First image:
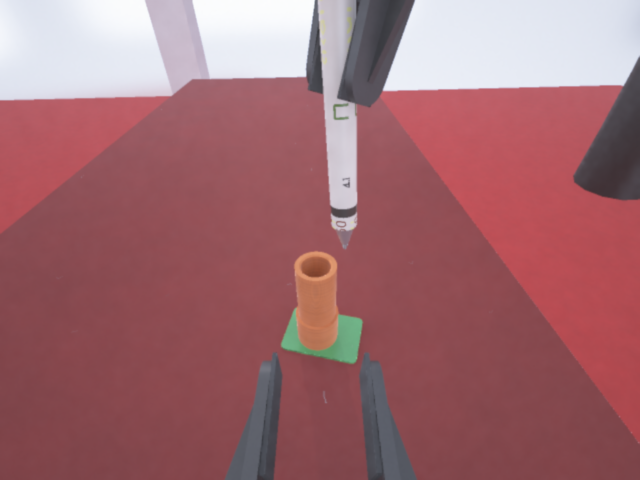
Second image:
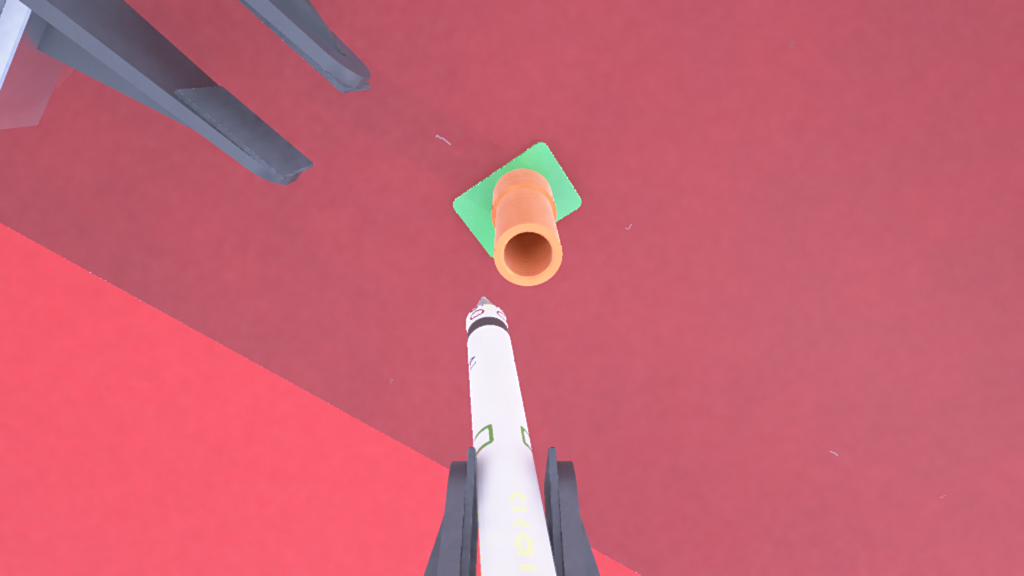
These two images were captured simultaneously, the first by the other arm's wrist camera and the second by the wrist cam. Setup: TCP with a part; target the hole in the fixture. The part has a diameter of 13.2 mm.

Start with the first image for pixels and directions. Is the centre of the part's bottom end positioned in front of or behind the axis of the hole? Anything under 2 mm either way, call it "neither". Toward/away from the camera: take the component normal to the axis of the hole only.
In front
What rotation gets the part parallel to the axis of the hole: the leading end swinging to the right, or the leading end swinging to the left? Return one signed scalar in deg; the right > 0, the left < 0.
-4
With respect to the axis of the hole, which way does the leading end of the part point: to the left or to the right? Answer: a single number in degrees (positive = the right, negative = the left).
4
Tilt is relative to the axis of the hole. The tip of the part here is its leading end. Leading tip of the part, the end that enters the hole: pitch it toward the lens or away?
Away
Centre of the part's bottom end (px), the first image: [345, 248]
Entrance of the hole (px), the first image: [315, 265]
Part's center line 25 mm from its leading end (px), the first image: [343, 208]
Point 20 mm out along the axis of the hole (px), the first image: [314, 240]
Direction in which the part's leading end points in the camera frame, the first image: [0.07, 0.80, 0.60]
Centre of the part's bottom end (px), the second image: [483, 297]
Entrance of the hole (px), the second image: [528, 255]
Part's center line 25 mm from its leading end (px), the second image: [488, 337]
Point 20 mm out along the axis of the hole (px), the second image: [530, 279]
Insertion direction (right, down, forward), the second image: [-0.01, -0.47, 0.88]
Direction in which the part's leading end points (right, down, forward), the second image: [-0.11, -0.48, 0.87]
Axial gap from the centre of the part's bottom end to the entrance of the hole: 19.5 mm
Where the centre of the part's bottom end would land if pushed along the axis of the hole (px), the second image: [485, 273]
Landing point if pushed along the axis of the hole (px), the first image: [343, 273]
